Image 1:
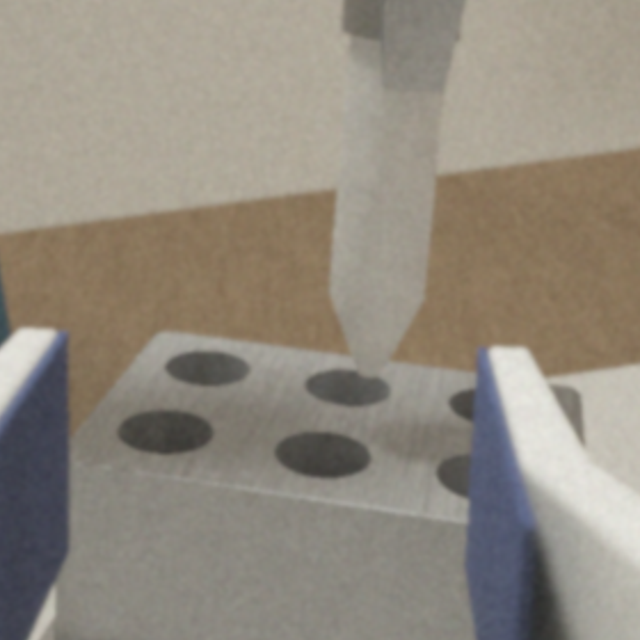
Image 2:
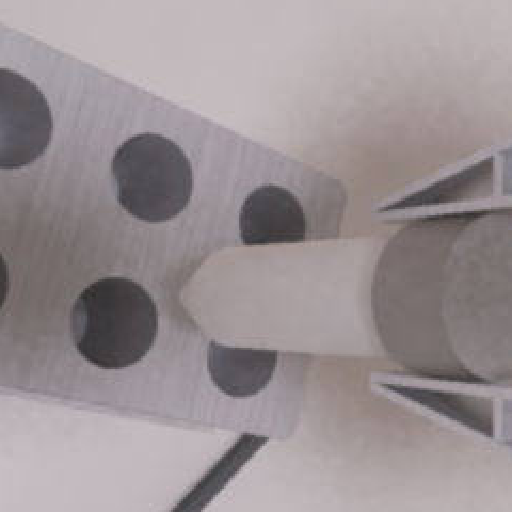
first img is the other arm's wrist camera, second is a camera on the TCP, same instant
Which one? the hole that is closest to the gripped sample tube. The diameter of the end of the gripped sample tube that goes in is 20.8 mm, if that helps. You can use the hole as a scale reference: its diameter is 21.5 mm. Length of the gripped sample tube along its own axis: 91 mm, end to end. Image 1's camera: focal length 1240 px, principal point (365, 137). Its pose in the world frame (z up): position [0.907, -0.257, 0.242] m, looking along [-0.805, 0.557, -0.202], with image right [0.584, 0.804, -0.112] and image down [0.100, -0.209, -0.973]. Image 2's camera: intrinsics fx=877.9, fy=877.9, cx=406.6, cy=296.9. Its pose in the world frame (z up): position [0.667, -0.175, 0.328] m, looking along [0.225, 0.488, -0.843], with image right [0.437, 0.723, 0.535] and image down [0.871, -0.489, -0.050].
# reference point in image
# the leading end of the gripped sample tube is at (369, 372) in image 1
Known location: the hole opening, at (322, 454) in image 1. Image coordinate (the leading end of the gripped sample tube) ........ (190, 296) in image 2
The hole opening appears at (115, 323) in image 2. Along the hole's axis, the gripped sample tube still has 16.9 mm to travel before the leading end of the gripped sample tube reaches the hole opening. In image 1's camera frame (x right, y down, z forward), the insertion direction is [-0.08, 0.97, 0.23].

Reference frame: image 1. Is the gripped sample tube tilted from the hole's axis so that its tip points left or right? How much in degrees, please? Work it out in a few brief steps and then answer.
Tip at (369, 372)
50 mm back along its center line: (389, 156)
If it were straight, that would be at (389, 156)
The difference has a component of 0.0 px right
At about 4.68 px/mm, that's 0.0 / 4.68 = 0.0 mm
Its tail end leans asin(0.0 / 50) = 0° that way
Final answer: 0°

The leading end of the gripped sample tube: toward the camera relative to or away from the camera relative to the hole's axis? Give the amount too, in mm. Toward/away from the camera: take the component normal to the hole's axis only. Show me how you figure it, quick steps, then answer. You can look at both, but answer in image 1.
Image 1: tip at (369, 372), hole at (322, 454)
Image 2: tip at (190, 296), hole at (115, 323)
Let g be the gap along the axis, d the offset away from image 1's camera, and s the offset to the right in image 1
s ≈ 8.7 mm
In image 1 it looks 18.3 mm out along the axis: 0.88 g + 0.47 d - 0.01 s = 18.3
In image 2 it looks -6.7 mm across the axis (down is positive): -1.0 d + 0.08 s = -6.7
Solving: g = 16.9 mm, d = 7.4 mm
Final answer: Away, 7.4 mm
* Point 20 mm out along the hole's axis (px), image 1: (329, 370)
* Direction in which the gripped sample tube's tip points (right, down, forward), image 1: [-0.08, 0.97, 0.23]
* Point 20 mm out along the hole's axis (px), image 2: (157, 325)
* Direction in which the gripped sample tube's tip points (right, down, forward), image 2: [-0.69, 0.00, 0.73]
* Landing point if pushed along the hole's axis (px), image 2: (154, 296)
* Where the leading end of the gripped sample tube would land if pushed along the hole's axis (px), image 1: (363, 441)
